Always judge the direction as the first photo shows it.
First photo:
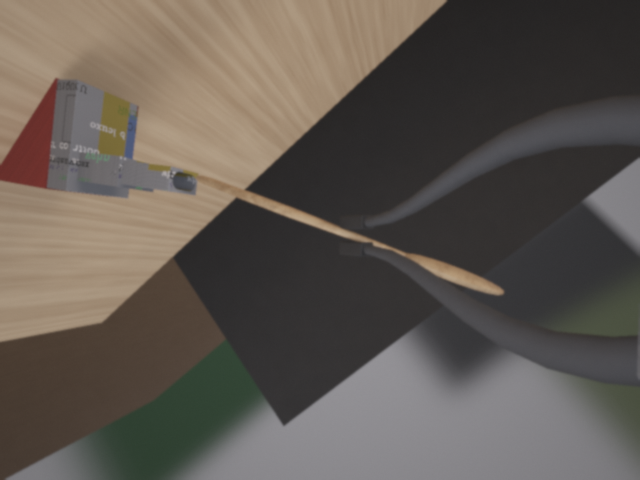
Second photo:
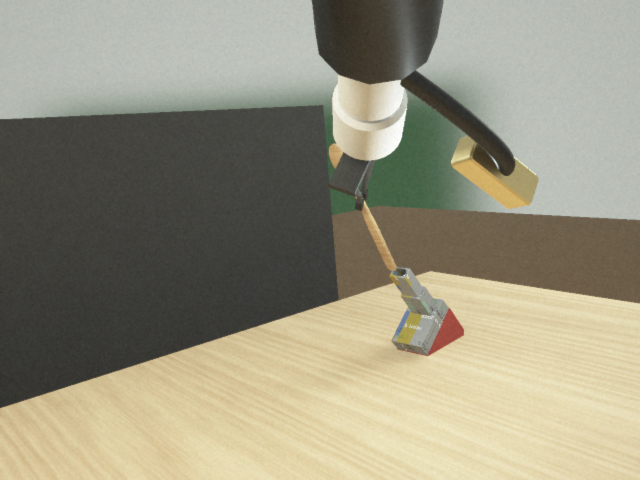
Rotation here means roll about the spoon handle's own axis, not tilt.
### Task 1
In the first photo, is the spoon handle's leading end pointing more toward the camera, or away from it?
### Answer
Away
